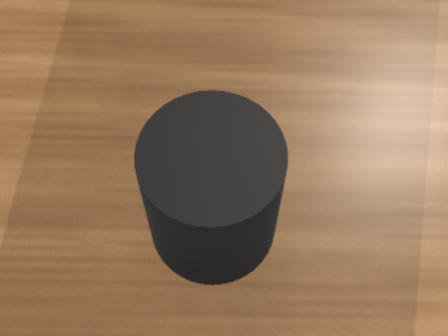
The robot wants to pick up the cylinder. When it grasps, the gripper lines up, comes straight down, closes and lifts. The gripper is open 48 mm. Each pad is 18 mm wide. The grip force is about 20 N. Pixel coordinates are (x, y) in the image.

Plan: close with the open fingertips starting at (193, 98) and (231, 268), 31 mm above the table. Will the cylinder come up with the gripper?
Yes
